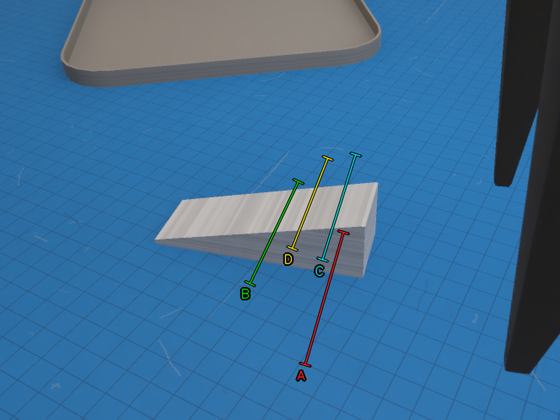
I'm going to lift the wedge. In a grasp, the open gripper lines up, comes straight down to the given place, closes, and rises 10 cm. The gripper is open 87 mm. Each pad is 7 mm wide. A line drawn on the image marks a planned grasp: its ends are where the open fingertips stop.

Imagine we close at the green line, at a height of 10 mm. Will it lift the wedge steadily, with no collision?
Yes.
